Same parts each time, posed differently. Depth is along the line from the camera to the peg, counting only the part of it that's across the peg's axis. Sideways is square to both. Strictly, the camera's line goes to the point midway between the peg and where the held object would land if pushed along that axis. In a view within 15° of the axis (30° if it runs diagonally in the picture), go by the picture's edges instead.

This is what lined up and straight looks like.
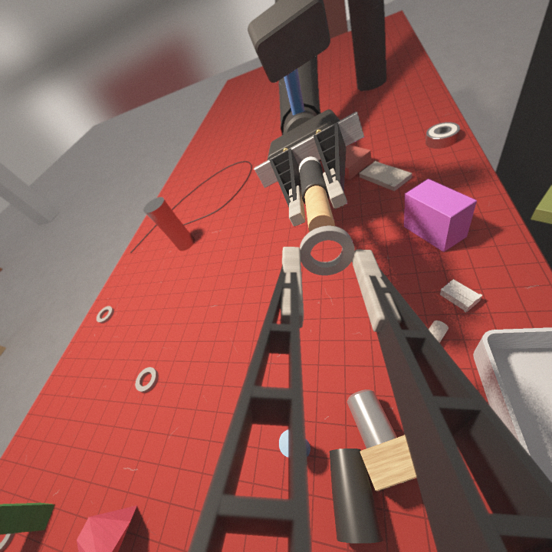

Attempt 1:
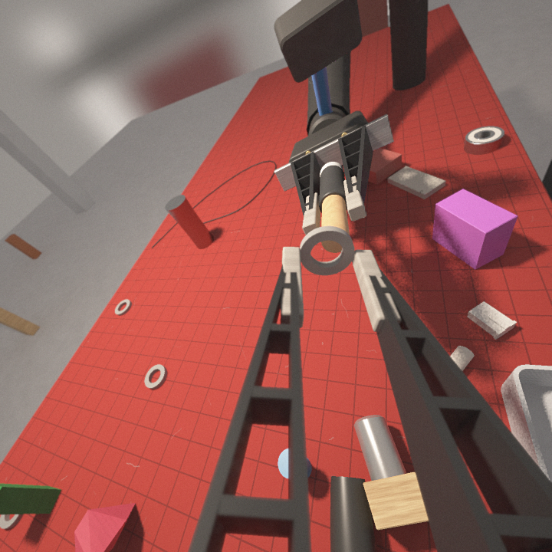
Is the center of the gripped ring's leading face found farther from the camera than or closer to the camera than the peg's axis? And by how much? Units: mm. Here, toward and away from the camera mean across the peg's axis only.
1.0 mm closer
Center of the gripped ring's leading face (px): [325, 249]
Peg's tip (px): [335, 241]
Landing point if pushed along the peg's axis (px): [325, 240]
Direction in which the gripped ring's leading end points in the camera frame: [0.05, -0.63, 0.78]

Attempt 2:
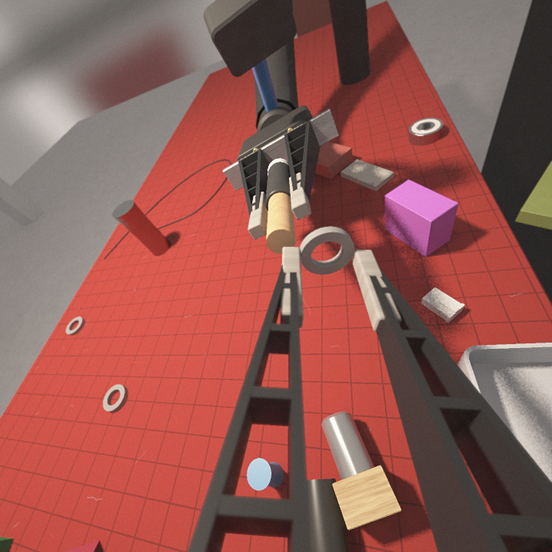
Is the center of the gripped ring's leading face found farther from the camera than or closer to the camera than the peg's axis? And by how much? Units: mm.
6.4 mm farther
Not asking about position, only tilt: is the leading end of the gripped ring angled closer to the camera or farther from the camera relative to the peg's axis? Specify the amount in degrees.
4° closer
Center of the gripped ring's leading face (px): [325, 248]
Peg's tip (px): [281, 242]
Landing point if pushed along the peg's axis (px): [324, 246]
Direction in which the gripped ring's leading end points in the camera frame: [-0.08, -0.68, 0.73]

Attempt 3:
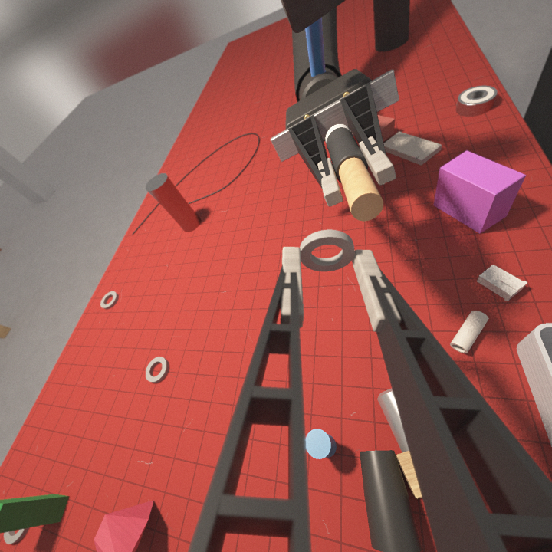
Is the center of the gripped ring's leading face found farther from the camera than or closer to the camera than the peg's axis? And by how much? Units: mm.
9.5 mm farther
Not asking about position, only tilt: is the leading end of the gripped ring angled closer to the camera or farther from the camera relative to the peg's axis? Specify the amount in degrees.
11° closer
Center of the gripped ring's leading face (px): [326, 248]
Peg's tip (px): [367, 207]
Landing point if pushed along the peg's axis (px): [324, 237]
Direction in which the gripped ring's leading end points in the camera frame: [0.05, -0.82, 0.58]

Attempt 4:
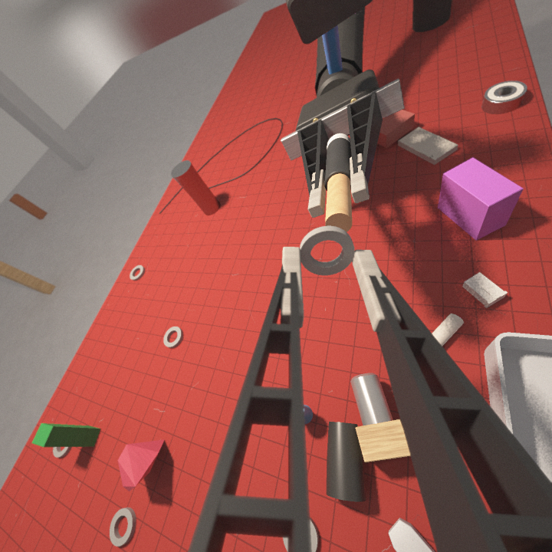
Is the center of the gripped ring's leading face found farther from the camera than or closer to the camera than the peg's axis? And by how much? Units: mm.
2.8 mm closer
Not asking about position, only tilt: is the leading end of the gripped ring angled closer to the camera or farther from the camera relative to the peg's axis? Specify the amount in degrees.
8° farther
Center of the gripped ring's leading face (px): [325, 249]
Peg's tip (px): [338, 224]
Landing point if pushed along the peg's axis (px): [327, 220]
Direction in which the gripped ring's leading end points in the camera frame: [0.05, -0.63, 0.78]

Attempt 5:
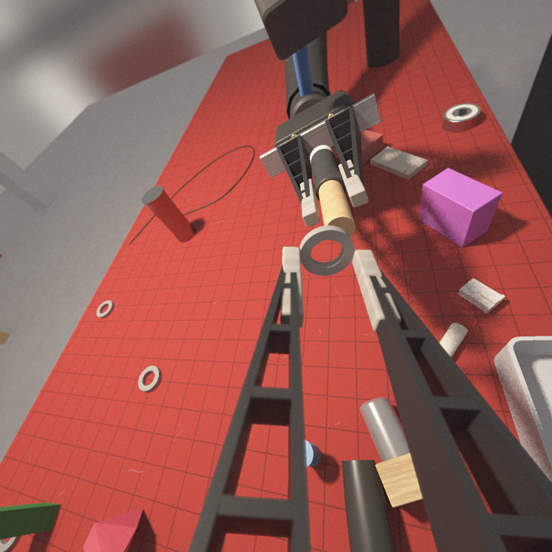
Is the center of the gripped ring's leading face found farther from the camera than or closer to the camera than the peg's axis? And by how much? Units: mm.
4.0 mm farther
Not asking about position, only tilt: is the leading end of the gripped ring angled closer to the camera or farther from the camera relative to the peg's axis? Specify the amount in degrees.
4° farther
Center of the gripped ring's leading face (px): [325, 249]
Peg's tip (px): [340, 229]
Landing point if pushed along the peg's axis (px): [324, 240]
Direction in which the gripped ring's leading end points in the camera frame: [-0.01, -0.60, 0.80]
